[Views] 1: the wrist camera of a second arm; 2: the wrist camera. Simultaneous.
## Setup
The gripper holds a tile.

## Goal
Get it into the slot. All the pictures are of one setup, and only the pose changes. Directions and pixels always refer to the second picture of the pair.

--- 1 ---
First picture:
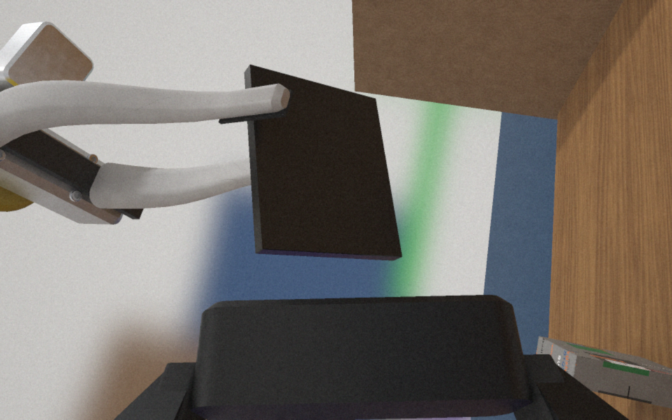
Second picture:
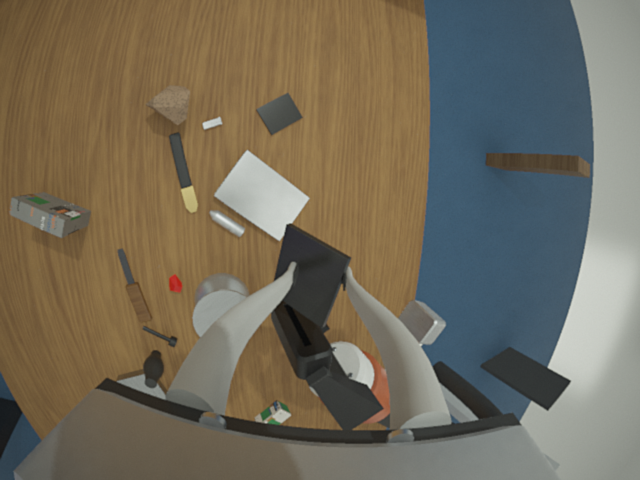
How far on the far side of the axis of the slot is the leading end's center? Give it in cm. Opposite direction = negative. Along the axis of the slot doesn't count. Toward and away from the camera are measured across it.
-0.29
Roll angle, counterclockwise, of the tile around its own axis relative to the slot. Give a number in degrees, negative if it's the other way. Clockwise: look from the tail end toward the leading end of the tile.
+32
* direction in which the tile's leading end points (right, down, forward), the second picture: [-0.26, 0.86, 0.43]
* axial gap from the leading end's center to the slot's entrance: 1.69 cm

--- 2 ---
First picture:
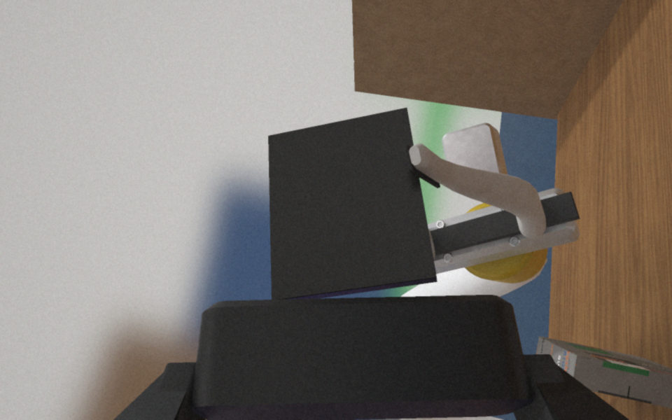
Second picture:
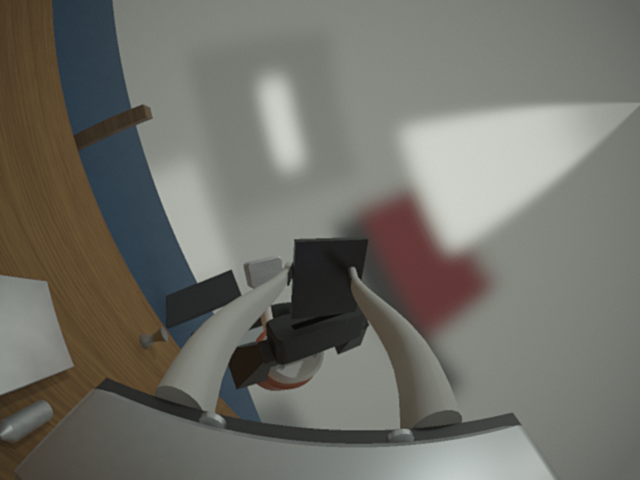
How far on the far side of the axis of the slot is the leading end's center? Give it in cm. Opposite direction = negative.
-0.43
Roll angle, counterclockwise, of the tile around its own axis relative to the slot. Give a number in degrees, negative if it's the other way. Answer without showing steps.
-13
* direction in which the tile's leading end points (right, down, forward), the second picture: [-0.09, 0.93, 0.36]
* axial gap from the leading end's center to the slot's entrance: 0.78 cm

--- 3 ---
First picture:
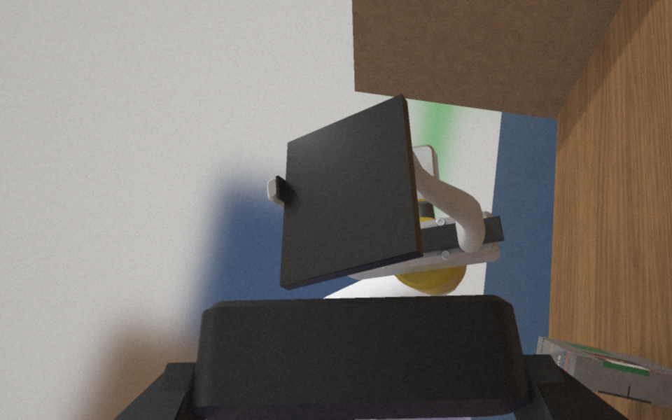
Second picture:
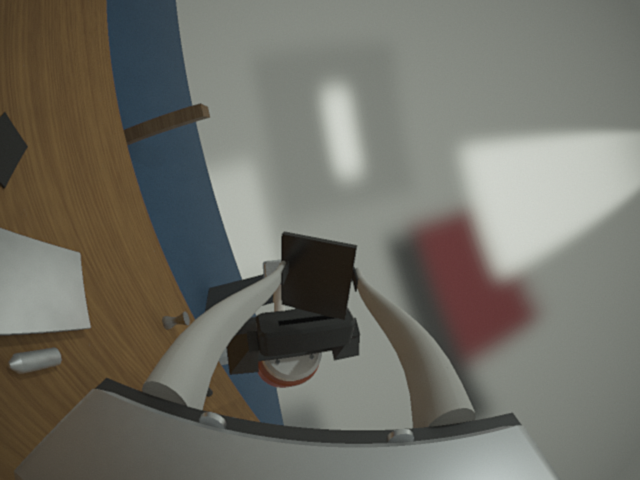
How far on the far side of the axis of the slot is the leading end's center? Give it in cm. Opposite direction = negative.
-0.70
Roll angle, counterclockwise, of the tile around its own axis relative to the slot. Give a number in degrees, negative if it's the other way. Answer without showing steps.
-32
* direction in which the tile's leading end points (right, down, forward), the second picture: [-0.08, 0.90, 0.43]
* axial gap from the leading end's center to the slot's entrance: 1.46 cm

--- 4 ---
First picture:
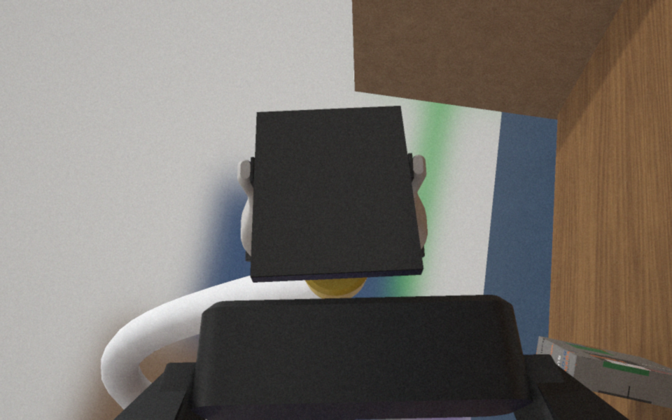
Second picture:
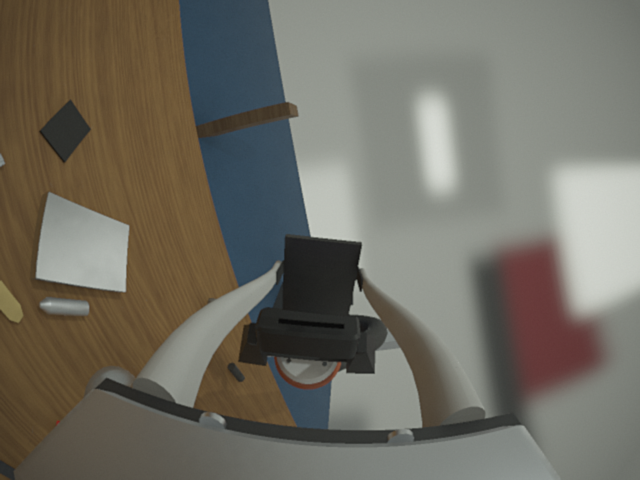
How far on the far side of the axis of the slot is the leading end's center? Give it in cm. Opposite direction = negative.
+0.16
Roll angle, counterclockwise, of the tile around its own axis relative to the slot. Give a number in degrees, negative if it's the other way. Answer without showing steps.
0
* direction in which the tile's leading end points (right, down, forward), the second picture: [-0.10, 0.91, 0.41]
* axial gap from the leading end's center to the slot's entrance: 1.00 cm

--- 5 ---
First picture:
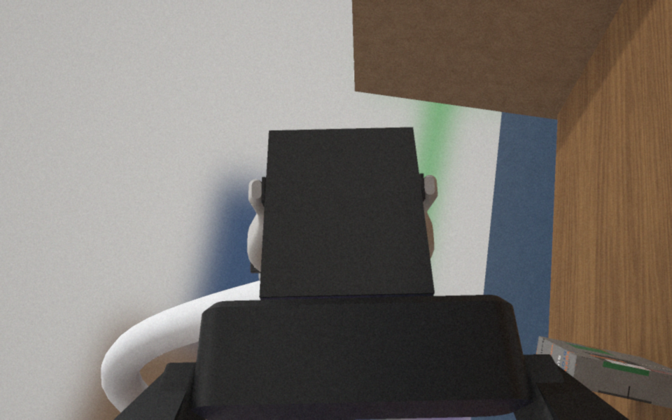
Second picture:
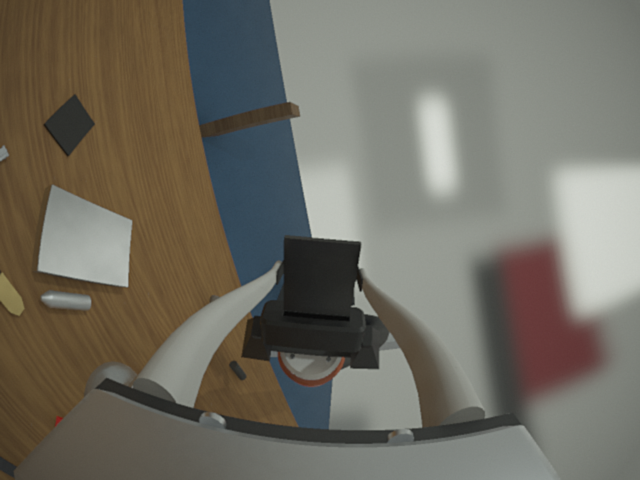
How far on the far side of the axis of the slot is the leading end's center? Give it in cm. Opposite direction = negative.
0.00
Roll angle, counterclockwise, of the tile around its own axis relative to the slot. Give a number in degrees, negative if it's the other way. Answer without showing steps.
0
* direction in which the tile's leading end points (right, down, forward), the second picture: [-0.08, 0.90, 0.43]
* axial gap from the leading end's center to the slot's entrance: 0.45 cm

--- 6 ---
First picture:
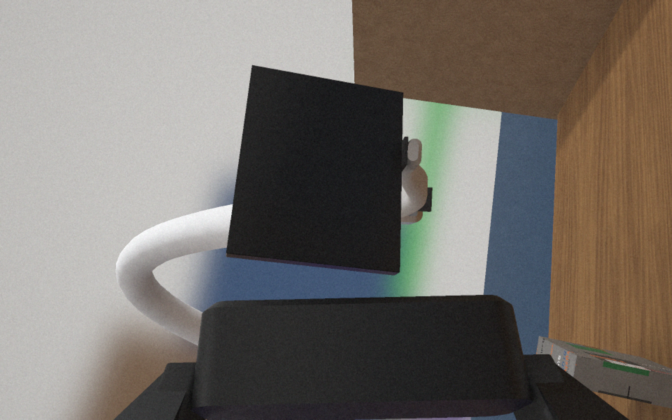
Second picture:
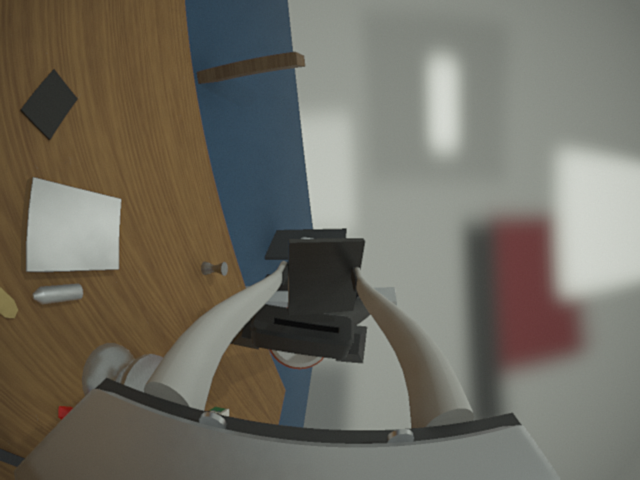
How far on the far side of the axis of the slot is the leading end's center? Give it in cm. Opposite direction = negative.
+0.59
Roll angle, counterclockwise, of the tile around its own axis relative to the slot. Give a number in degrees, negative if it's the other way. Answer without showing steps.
+13
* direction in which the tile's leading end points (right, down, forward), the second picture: [-0.08, 0.90, 0.43]
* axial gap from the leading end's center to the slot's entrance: 1.17 cm
